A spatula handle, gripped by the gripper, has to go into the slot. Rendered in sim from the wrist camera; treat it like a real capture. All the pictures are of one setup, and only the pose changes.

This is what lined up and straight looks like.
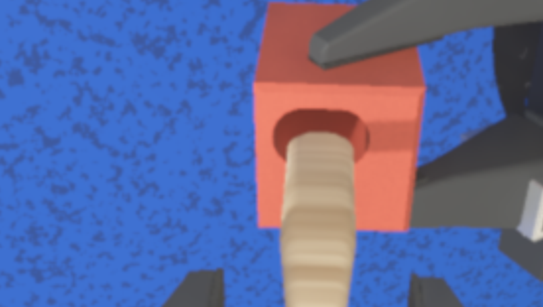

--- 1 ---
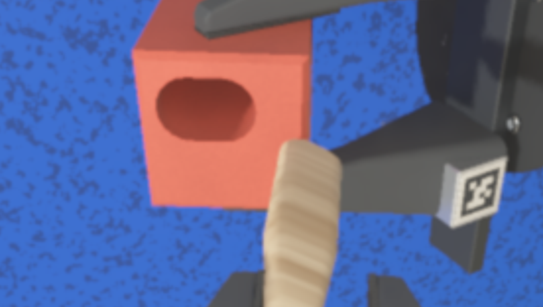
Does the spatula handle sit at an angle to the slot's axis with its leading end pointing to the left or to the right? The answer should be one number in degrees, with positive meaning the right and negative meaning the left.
2
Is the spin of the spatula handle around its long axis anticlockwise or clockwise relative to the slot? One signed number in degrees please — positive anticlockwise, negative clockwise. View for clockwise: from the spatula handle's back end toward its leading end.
-24
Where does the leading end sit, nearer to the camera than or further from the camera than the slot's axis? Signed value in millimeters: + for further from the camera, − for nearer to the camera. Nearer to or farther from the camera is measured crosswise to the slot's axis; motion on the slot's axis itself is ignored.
4.5
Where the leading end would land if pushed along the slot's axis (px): (311, 151)

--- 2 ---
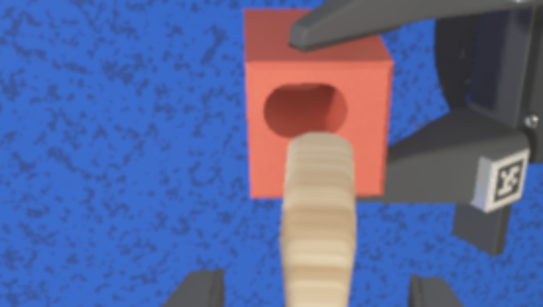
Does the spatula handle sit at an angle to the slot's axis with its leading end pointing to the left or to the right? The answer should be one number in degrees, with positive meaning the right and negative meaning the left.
7
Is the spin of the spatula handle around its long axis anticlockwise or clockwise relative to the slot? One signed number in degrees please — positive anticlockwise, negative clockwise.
0
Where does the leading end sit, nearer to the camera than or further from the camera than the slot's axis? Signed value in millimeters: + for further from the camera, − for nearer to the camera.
-3.9
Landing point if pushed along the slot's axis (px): (309, 94)

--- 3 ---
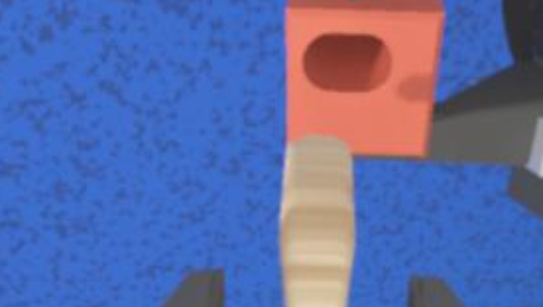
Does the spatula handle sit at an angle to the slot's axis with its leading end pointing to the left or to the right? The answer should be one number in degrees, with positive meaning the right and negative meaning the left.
0
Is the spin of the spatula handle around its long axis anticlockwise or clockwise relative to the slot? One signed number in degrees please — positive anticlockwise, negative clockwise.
0
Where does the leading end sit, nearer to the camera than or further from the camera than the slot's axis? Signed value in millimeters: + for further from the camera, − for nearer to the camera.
7.1
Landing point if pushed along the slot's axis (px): (320, 93)
